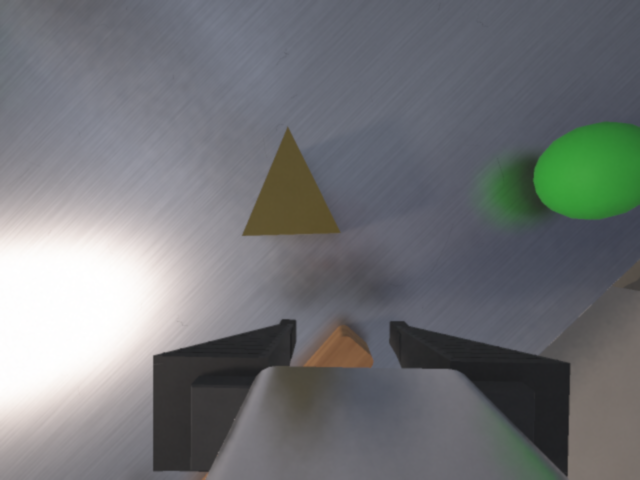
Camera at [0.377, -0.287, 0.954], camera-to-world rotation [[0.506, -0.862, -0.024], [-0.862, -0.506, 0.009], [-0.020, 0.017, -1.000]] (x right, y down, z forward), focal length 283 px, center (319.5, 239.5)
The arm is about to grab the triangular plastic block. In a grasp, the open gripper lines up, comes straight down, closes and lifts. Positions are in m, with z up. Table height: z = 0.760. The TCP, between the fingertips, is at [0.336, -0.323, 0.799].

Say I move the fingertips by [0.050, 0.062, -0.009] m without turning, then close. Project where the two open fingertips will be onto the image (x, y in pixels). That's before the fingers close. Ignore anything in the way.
[249, 198] and [336, 199]

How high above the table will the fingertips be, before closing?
0.030 m

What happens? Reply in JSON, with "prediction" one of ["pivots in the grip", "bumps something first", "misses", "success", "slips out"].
{"prediction": "success"}
